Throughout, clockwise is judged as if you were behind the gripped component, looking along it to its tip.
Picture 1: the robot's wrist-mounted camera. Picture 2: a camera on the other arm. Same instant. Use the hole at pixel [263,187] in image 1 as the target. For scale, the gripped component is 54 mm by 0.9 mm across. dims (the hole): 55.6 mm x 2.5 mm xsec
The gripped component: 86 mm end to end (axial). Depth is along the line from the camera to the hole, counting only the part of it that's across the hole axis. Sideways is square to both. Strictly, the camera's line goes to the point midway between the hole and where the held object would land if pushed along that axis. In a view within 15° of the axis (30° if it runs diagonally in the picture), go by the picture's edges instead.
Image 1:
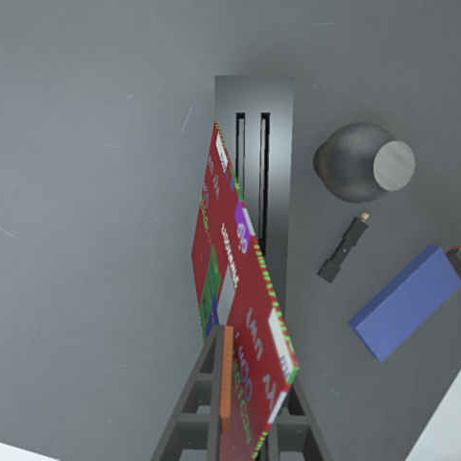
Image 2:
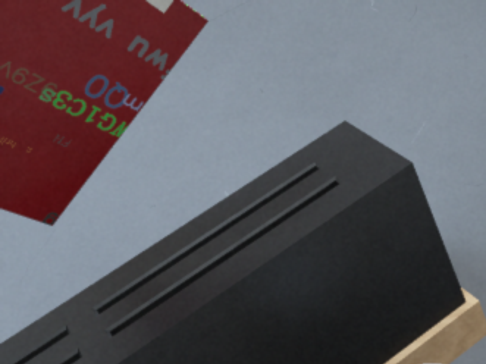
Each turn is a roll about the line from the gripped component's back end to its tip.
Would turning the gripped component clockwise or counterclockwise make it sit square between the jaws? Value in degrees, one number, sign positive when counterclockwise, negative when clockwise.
+11.5

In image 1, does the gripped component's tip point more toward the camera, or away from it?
Away
